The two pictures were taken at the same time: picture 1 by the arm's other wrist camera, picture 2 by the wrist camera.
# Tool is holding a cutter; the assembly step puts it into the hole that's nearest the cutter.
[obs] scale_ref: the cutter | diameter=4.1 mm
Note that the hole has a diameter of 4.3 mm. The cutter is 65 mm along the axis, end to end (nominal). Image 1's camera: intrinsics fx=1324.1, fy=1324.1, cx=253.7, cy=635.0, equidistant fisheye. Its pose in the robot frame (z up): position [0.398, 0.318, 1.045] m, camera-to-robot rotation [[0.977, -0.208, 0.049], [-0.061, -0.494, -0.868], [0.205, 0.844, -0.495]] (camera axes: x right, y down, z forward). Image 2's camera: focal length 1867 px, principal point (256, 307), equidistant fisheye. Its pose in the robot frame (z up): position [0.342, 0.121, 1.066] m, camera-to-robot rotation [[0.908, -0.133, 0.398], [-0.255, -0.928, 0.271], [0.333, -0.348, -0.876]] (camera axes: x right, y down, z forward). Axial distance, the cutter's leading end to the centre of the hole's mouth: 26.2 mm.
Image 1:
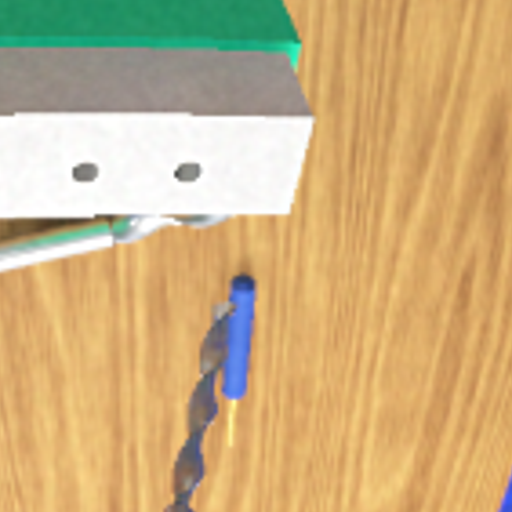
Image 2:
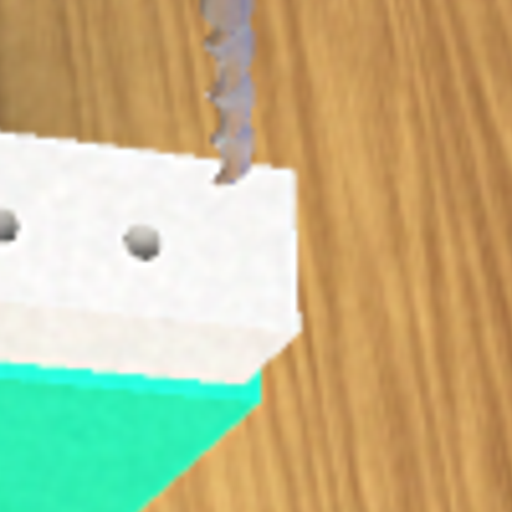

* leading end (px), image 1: (224, 306)
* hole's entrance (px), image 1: (188, 172)
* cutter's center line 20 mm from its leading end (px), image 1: (201, 414)
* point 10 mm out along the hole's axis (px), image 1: (200, 213)
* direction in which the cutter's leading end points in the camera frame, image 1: [0.14, -0.86, 0.49]
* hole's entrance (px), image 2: (143, 241)
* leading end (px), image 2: (232, 174)
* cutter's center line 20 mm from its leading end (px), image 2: (229, 90)
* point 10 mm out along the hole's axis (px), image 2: (170, 205)
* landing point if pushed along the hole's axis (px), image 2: (153, 274)
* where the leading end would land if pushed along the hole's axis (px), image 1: (192, 190)
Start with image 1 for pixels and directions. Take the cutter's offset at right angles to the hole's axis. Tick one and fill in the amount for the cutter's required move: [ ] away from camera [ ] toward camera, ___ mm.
Toward camera, 3.8 mm
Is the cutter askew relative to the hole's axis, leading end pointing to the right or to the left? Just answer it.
right
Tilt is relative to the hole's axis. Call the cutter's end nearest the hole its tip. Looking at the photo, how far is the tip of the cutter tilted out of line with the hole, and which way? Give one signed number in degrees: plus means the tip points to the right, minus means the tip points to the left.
19.8°
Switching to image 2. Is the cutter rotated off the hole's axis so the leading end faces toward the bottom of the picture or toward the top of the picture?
up
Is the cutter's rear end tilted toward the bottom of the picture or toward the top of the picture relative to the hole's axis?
down
